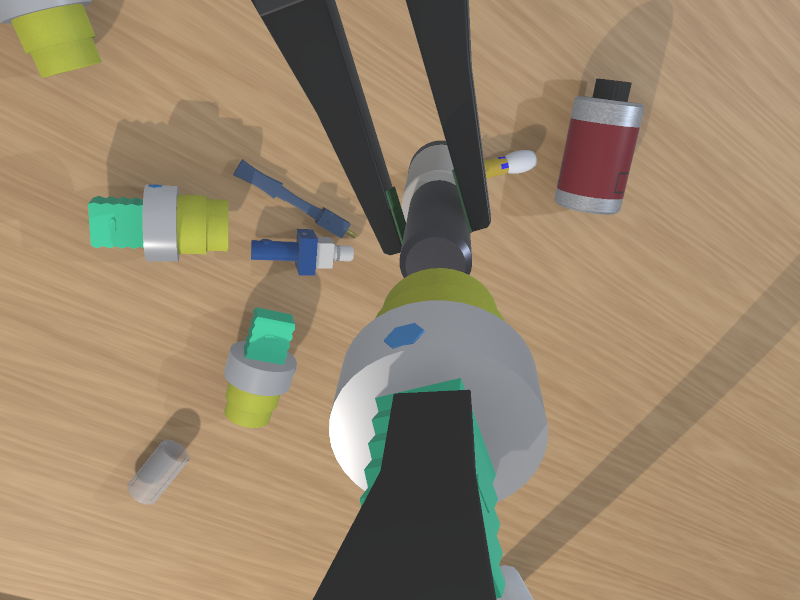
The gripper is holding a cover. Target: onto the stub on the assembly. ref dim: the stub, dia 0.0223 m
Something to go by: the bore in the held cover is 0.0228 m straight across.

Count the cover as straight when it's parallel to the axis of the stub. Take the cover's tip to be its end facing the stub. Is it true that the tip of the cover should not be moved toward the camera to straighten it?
Yes

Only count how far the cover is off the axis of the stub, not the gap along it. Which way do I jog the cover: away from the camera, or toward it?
toward

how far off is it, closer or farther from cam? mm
farther, 2.6 mm

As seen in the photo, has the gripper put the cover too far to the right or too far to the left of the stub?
It has put it too far to the right.
